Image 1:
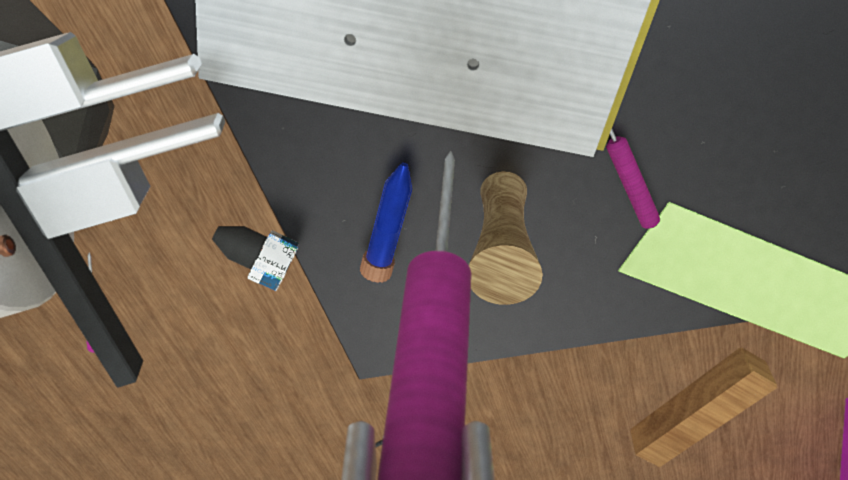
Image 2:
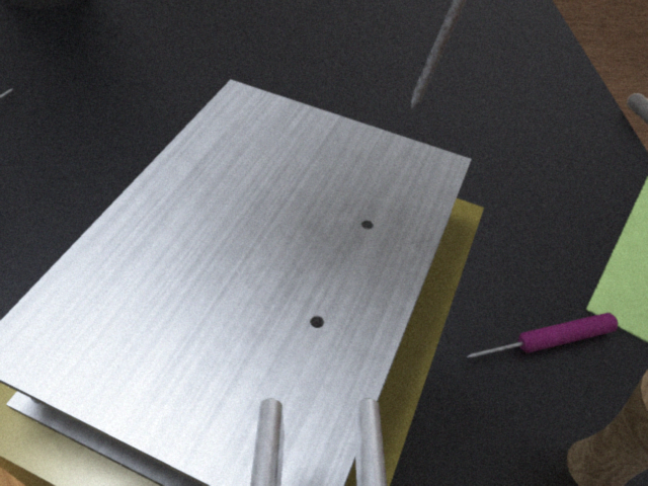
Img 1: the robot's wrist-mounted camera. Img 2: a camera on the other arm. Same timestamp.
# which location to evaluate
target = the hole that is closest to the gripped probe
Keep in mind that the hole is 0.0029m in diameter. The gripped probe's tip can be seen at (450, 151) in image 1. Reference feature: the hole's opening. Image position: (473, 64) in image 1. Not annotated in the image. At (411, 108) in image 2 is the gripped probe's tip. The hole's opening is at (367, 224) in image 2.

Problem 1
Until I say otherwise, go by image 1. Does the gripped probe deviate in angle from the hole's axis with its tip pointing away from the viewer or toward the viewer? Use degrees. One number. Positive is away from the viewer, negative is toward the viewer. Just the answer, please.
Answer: -9
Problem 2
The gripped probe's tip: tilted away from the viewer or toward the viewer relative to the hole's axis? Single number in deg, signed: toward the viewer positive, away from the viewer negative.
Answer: 9
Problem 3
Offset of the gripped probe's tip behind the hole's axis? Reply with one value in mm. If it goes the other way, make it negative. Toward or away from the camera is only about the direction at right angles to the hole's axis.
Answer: 4.4
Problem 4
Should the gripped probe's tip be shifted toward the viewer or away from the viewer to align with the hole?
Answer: toward
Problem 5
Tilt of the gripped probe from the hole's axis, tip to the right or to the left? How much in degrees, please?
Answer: 1° left
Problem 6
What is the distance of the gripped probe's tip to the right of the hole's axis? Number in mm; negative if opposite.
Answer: -2.7
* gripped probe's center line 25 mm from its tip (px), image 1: (442, 236)
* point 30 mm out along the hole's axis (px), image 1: (468, 114)
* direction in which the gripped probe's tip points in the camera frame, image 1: [0.09, -0.69, 0.72]
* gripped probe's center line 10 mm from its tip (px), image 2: (431, 64)
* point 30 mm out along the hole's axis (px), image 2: (385, 131)
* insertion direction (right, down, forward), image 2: [-0.07, 0.62, 0.78]
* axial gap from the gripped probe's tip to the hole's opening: 39.2 mm
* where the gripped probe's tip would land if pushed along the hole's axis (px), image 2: (381, 237)
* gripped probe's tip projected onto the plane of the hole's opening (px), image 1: (460, 80)
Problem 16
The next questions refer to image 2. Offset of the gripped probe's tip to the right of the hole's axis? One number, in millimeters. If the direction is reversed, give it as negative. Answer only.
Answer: 4.1
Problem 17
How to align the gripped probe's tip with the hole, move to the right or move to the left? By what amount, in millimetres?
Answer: 4.1 mm left
